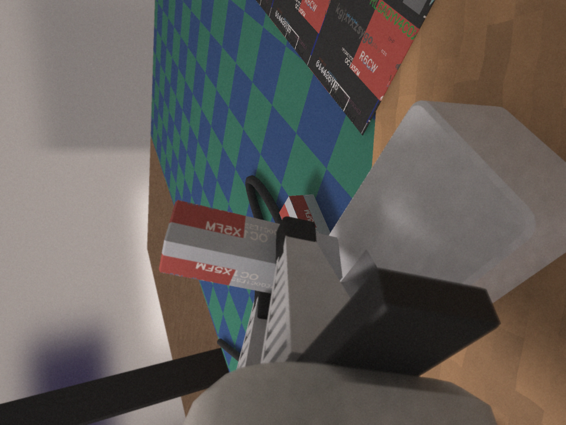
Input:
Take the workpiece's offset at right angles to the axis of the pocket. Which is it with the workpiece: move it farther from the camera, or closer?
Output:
Move it closer to the camera, 5 mm.
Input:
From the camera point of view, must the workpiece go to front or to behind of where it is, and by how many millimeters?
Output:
To front, 5 mm
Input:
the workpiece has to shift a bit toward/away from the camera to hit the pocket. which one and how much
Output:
toward, 5 mm
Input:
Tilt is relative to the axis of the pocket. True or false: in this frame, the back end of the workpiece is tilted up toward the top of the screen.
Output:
True
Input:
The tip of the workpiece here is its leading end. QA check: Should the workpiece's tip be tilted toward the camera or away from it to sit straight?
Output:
The tip should be tilted 8° away from the camera.
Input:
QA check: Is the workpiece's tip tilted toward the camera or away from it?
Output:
The tip is tilted 8° toward the camera.
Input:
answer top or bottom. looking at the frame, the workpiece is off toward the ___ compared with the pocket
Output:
top
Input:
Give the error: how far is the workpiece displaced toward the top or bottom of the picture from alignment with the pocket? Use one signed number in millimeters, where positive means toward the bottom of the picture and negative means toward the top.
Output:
-10 mm
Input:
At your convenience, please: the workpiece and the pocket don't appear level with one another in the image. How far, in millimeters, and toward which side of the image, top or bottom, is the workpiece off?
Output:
Toward the top, 10 mm
